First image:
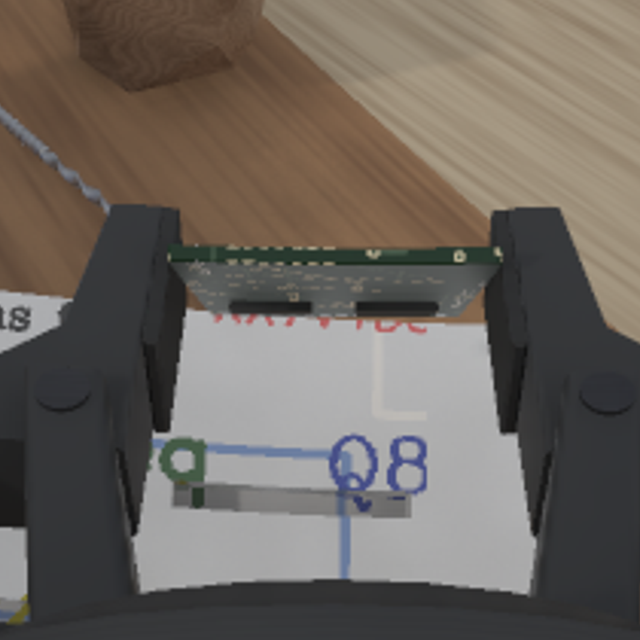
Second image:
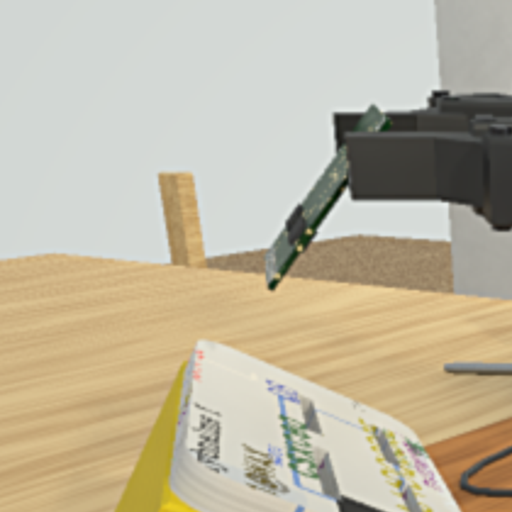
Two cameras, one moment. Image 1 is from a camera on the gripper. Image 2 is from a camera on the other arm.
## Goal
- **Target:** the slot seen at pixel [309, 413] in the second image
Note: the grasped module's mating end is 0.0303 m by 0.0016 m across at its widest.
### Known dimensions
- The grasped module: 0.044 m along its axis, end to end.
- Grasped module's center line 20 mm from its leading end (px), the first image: (335, 290)
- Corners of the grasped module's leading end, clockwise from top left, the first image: (211, 302), (458, 304), (458, 316), (211, 315)
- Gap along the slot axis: 25.6 mm
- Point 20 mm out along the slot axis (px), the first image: (304, 481)
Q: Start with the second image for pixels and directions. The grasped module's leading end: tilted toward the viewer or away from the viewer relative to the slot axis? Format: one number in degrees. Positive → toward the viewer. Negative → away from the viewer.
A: -4
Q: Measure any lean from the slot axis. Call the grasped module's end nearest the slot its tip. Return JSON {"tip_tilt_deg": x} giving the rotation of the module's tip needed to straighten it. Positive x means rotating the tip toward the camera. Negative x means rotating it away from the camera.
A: {"tip_tilt_deg": 4}
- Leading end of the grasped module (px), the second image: (268, 273)
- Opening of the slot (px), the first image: (292, 501)
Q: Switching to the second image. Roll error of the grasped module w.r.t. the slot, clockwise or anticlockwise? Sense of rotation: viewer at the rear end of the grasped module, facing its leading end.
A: Anticlockwise
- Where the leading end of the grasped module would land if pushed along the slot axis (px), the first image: (316, 358)
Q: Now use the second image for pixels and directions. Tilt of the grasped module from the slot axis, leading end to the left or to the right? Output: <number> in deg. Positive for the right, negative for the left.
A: -10
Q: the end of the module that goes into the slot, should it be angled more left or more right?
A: right
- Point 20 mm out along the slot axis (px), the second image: (346, 337)
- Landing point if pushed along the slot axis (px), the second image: (221, 374)
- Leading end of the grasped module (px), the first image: (335, 310)
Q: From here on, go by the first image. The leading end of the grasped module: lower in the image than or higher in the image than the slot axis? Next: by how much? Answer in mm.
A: 20.8 mm higher
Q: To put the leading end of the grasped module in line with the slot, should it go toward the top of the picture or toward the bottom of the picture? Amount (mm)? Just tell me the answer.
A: 20.8 mm down
